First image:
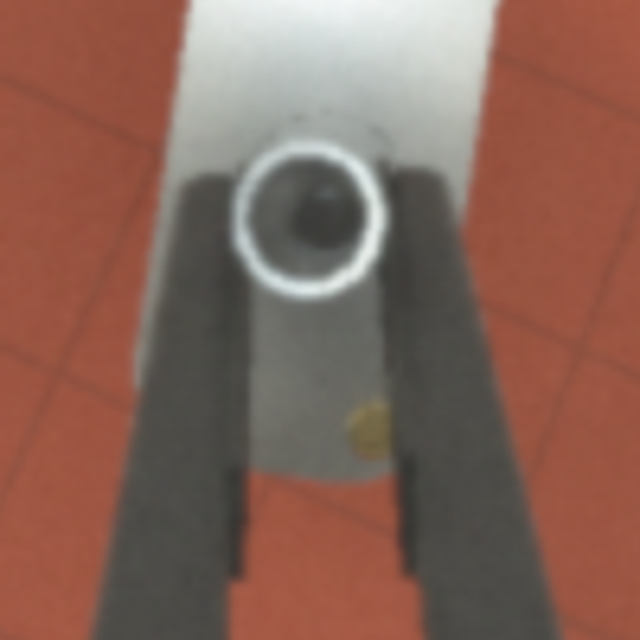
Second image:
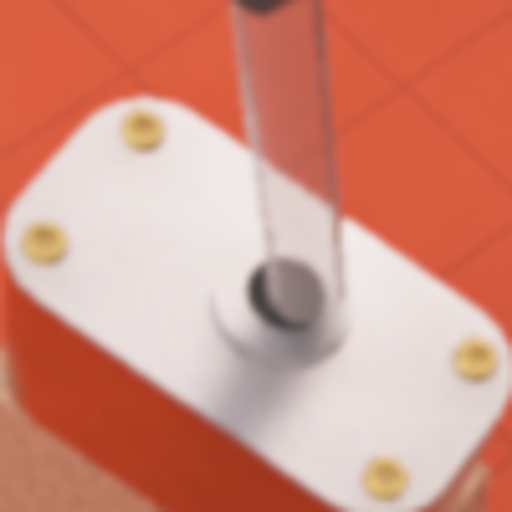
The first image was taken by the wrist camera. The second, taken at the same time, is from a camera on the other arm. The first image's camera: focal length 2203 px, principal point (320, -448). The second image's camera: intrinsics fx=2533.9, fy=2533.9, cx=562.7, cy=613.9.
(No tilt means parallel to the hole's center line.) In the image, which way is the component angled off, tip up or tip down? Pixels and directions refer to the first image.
Tip down

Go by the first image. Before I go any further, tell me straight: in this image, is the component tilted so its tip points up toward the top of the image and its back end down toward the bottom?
No

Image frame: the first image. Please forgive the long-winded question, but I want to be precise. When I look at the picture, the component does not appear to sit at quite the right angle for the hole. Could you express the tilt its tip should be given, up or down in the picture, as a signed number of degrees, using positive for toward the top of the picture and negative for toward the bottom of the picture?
+10.4°

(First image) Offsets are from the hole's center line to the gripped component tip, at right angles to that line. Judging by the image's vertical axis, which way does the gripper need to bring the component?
Up

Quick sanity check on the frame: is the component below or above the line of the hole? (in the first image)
Below

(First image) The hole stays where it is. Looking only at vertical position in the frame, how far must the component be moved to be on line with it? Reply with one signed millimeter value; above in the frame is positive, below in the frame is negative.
+2.3 mm
